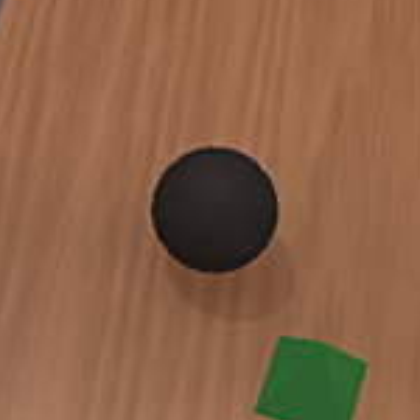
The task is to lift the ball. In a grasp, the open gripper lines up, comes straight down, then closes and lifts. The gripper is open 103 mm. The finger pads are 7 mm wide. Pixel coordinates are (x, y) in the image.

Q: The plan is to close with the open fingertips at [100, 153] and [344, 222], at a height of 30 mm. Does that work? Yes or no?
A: Yes
